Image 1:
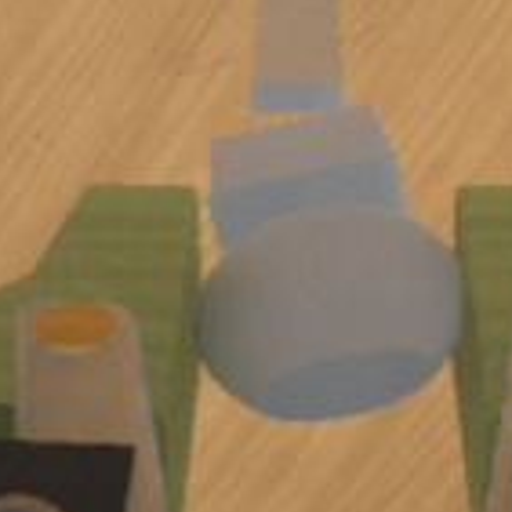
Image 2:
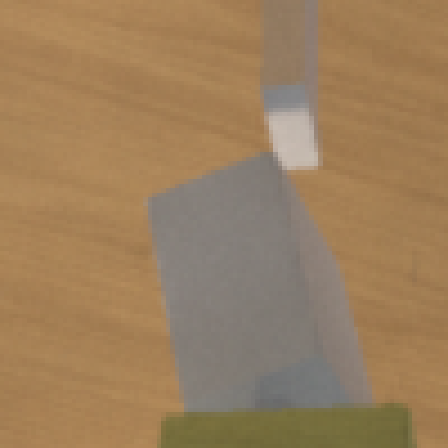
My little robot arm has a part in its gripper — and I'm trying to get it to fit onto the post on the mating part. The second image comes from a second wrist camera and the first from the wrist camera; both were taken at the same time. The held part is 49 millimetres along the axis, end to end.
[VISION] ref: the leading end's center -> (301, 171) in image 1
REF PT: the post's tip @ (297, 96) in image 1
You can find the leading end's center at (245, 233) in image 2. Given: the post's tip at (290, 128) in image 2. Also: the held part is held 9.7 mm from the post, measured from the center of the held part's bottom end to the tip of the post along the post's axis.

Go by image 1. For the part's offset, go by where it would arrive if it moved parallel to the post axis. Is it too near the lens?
No
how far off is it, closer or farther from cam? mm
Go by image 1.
farther, 3.2 mm
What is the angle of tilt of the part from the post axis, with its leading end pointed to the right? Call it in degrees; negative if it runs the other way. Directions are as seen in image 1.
-3
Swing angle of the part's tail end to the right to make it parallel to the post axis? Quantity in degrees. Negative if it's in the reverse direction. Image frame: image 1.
-3
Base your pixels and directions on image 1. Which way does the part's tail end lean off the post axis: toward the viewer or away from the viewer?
toward
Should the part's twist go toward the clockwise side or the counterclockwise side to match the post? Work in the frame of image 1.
clockwise
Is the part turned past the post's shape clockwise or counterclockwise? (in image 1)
counterclockwise
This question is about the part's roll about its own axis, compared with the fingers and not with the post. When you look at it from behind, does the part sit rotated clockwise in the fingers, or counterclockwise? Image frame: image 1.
counterclockwise
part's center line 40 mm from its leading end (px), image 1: (334, 333)
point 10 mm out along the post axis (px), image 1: (297, 139)
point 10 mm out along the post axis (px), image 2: (290, 228)
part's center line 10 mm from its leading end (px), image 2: (270, 345)
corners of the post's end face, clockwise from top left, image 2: (260, 87), (304, 83), (319, 166), (277, 170)
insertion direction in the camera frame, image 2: [-0.05, -0.82, 0.56]
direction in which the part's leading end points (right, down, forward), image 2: [-0.23, -0.82, 0.52]
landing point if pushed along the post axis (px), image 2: (248, 136)
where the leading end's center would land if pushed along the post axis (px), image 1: (301, 128)
